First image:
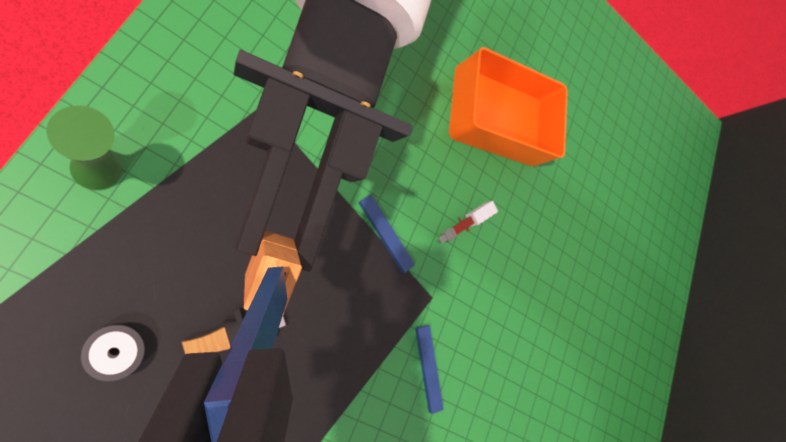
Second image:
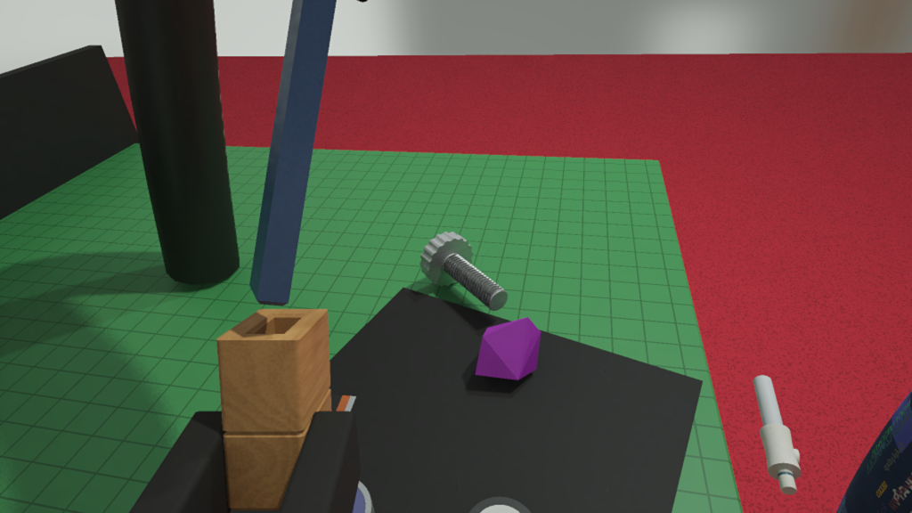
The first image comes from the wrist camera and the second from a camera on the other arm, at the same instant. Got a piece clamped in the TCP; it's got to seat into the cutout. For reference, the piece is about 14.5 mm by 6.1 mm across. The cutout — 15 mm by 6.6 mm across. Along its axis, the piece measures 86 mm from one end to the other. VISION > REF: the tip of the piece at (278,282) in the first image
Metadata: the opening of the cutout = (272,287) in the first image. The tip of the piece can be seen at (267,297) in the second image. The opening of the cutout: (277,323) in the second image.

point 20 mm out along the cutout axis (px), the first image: (275,308)
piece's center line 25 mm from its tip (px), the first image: (267,310)
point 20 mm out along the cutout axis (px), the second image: (272,233)
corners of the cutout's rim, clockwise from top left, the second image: (249,332), (274,314), (302,314), (281,332)
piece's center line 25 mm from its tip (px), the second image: (285,179)
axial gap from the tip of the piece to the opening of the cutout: 7.0 mm
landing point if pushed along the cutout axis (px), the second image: (269,329)
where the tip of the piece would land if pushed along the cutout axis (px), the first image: (277,276)
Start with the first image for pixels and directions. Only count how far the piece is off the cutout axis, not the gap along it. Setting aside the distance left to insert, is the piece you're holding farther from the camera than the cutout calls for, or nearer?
Nearer
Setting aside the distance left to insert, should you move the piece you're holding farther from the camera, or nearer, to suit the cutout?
Farther
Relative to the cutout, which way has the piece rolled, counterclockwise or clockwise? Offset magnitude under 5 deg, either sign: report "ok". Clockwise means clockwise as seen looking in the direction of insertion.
counterclockwise
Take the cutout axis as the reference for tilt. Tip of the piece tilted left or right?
Right
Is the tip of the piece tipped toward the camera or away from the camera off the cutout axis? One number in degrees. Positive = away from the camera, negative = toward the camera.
1
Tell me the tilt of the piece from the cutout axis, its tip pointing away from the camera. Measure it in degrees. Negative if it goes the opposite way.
1
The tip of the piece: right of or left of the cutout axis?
right
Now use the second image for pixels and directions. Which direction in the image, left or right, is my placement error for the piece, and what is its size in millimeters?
Left, 1.8 mm
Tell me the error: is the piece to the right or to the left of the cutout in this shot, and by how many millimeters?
To the left, 1.8 millimeters
